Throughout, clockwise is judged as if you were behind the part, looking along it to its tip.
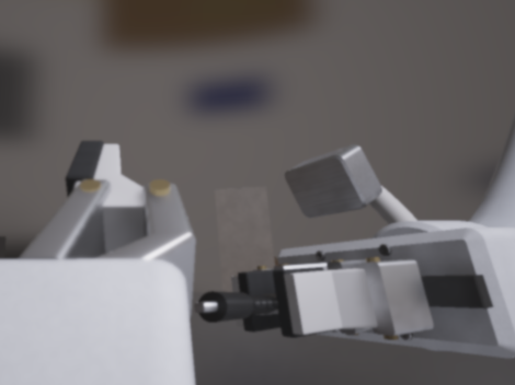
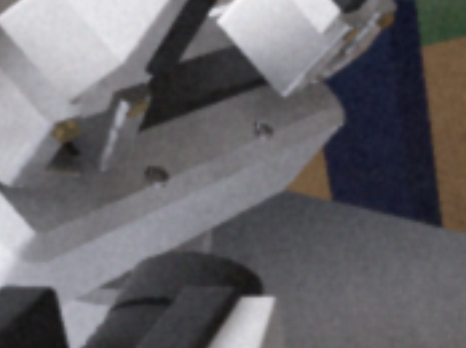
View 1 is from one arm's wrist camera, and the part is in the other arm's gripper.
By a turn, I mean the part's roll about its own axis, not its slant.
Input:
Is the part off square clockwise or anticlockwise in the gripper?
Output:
clockwise

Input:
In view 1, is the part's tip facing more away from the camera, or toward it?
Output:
toward
